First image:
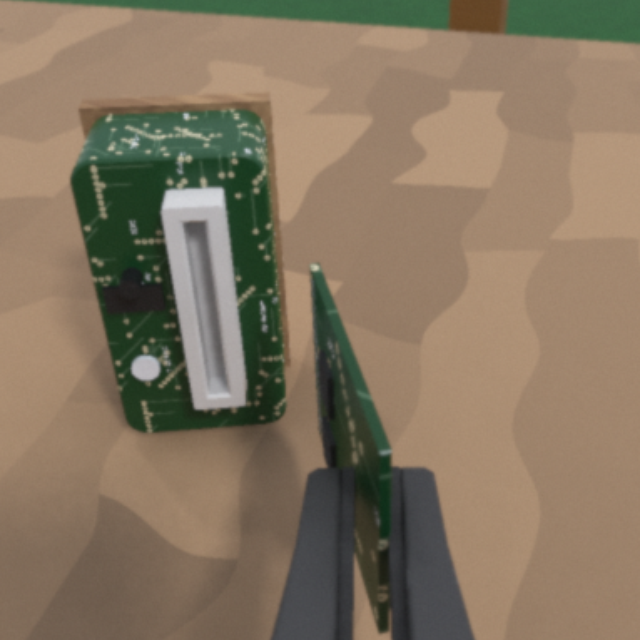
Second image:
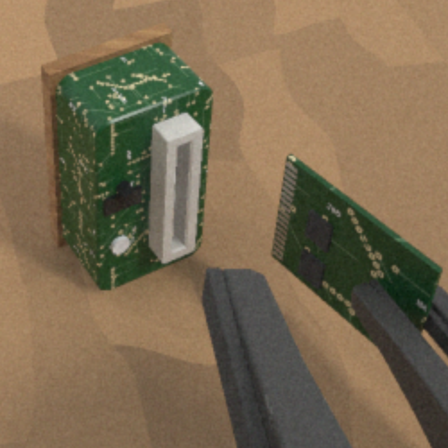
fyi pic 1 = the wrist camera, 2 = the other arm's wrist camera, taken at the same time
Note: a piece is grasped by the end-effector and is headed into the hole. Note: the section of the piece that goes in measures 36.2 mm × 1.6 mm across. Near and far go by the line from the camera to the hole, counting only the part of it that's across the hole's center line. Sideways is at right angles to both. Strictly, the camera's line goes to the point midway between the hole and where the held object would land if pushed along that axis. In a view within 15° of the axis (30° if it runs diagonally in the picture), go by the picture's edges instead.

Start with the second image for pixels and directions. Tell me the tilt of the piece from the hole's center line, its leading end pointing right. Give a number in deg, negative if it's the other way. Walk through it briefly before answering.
Leading end at [280, 206]
30 mm back along its center line: [374, 282]
If it were straight, that would be at [360, 289]
The difference has a component of 15.2 px right
At about 4.37 px/mm, that's 15.2 / 4.37 = 3.5 mm
Its rear end leans asin(3.5 / 30) = 7° that way, so its leading end points left
=> -7
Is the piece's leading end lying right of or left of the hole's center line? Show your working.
Leading end at [280, 206], hole at [181, 199]
Gap along the axis ≈ 14.2 mm
Pushed straight in, it lands at [246, 171]
Its miss has a component of 67.0 px right
Scale that way ≈ 3.88 px/mm
Offset = 67.0 / 3.88 = 17.3 mm
=> right
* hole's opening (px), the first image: [207, 315]
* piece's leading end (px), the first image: [318, 352]
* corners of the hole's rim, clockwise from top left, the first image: [182, 224], [205, 223], [228, 395], [208, 396]
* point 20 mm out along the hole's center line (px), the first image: [200, 384]
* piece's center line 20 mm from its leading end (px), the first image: [344, 429]
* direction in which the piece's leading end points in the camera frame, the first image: [-0.26, -0.56, 0.79]
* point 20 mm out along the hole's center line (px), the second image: [227, 252]
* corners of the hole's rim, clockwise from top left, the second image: [178, 147], [191, 142], [185, 247], [172, 252]
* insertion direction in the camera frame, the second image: [-0.42, -0.56, 0.72]
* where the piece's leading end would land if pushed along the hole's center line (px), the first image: [314, 306]
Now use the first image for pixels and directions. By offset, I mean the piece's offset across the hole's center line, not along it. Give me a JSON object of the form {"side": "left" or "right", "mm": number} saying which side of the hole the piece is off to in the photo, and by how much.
{"side": "right", "mm": 19.7}
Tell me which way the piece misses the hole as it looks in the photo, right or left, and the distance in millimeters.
Right, 19.7 millimeters
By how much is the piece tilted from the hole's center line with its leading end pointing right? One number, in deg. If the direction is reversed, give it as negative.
-8
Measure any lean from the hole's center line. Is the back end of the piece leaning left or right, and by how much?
Right, 8°
